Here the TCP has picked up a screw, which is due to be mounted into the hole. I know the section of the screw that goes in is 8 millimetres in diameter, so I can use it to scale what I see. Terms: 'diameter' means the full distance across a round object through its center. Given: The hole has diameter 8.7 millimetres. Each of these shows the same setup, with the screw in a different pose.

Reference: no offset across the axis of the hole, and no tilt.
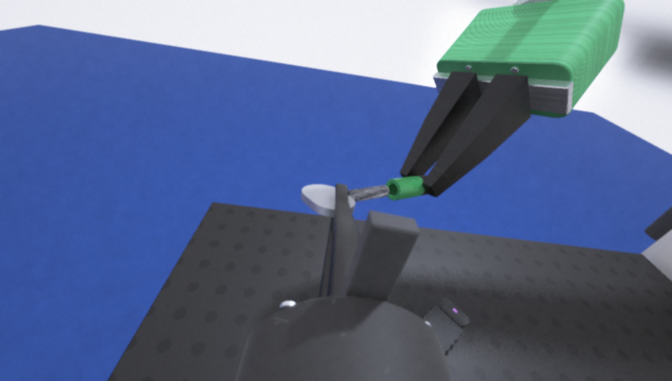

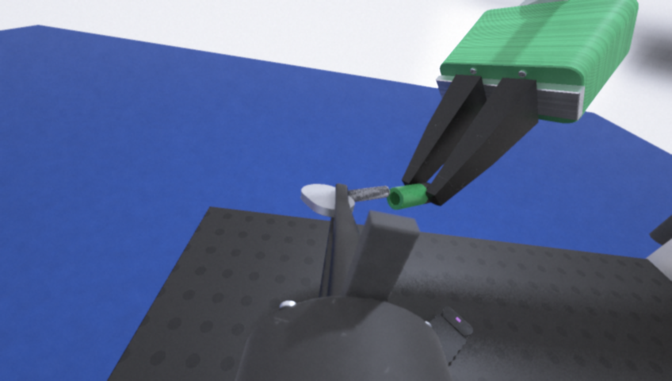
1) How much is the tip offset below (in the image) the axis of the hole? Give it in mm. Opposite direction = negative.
-5.5
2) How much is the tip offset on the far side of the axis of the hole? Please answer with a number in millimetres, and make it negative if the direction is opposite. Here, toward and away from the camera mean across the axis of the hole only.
5.0
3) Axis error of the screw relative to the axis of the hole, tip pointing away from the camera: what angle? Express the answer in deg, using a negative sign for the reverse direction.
-1
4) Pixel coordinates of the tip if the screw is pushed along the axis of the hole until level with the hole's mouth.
(387, 191)
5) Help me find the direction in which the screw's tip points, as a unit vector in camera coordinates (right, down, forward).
[0.83, -0.09, 0.55]

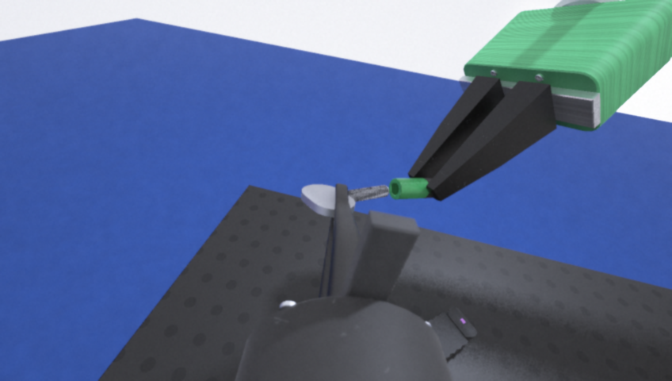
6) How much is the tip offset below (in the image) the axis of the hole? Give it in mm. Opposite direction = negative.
1.2
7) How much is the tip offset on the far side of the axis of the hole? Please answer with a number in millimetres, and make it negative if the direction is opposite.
-5.6
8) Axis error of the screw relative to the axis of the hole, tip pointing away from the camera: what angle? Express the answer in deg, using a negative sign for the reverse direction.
10
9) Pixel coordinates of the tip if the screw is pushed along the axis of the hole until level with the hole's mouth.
(399, 190)
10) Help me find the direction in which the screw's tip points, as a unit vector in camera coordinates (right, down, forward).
[0.82, -0.11, 0.57]

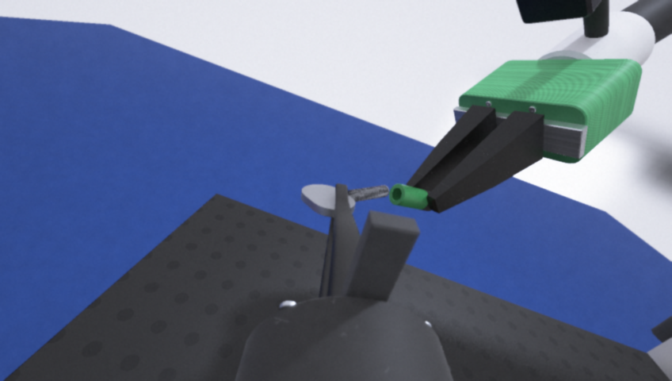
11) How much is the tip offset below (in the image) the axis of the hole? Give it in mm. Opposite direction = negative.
-0.5
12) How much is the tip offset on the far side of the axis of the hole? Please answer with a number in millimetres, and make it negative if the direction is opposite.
1.3
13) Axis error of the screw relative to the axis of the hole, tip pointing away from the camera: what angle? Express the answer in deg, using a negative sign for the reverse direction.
3
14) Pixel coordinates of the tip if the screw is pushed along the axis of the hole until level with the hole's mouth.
(395, 193)
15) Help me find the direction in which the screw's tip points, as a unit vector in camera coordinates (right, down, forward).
[0.82, -0.11, 0.57]

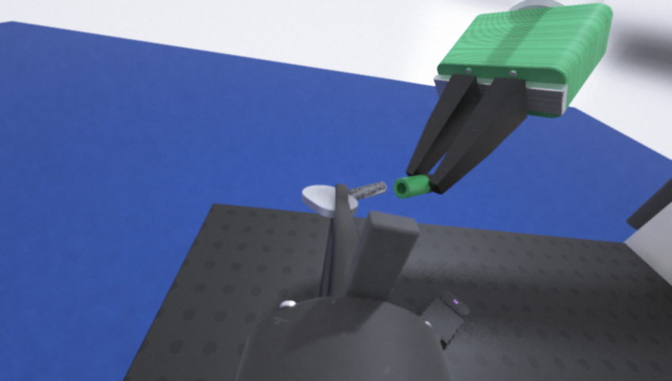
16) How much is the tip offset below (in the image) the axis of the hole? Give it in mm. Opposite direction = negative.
-3.1
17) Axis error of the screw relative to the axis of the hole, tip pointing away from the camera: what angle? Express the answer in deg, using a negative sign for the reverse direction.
2
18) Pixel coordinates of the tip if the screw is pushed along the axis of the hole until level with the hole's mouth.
(400, 184)
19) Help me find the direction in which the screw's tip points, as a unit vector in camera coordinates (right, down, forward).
[0.76, -0.17, 0.63]

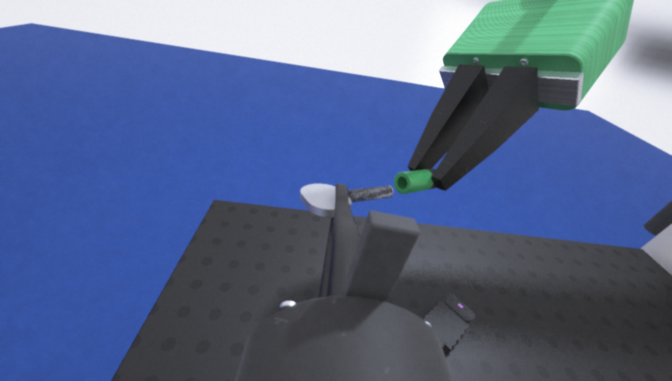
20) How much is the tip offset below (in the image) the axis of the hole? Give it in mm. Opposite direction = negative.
4.1
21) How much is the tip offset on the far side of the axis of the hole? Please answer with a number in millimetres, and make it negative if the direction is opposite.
-0.2
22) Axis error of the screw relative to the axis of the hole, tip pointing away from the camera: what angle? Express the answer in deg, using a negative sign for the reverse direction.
-9
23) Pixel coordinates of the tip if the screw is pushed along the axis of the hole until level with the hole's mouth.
(402, 189)
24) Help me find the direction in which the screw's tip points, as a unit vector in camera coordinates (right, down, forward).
[0.90, -0.09, 0.43]

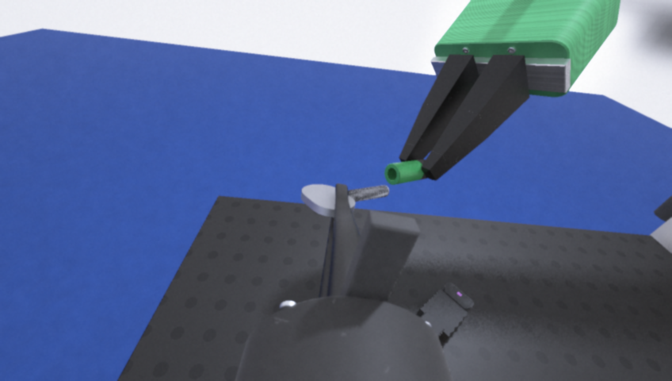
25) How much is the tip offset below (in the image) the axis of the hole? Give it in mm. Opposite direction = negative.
10.2
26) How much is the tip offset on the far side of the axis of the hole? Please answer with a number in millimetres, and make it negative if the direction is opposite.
-1.5
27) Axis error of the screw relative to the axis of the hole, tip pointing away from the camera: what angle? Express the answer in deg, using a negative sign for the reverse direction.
1
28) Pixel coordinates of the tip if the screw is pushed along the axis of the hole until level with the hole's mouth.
(395, 188)
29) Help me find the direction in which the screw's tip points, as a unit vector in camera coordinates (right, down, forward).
[0.82, -0.11, 0.57]

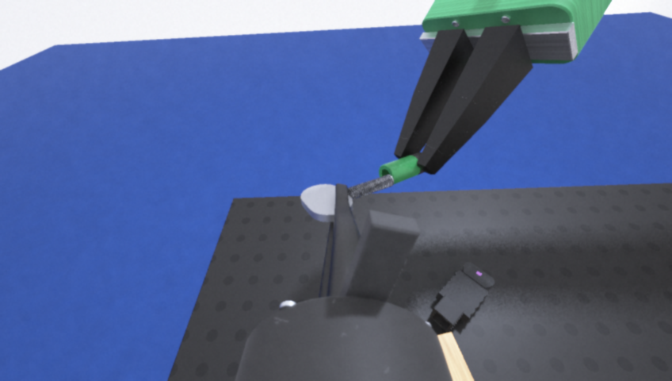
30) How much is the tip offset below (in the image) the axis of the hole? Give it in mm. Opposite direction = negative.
3.9
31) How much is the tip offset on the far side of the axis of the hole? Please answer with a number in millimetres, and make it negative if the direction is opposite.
-6.1
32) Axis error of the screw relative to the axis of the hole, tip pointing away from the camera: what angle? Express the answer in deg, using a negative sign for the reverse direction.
-4
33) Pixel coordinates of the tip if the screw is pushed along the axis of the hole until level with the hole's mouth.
(393, 179)
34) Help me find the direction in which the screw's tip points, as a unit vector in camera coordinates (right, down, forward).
[0.88, -0.28, 0.39]
